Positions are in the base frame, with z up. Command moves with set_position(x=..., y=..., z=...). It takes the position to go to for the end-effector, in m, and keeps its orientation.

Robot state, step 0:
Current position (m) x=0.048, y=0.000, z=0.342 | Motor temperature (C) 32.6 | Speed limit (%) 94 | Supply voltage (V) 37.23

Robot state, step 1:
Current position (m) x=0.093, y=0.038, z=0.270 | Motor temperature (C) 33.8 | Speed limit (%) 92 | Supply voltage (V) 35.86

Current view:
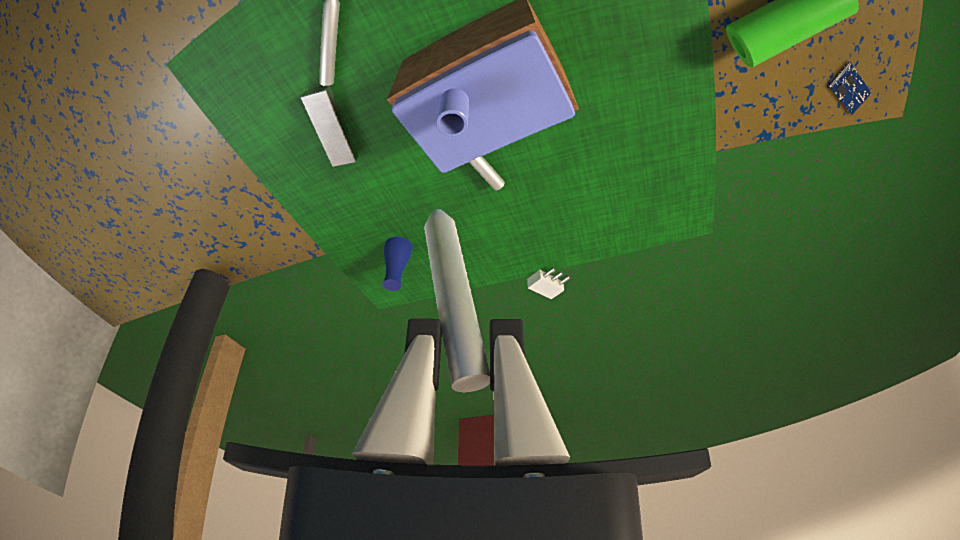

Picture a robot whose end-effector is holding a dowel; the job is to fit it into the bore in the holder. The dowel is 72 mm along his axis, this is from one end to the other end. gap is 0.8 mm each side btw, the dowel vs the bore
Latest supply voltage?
35.86 V
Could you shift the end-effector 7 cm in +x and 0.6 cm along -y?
set_position(x=0.163, y=0.032, z=0.270)
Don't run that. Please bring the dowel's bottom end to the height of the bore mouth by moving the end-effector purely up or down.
set_position(x=0.093, y=0.038, z=0.193)
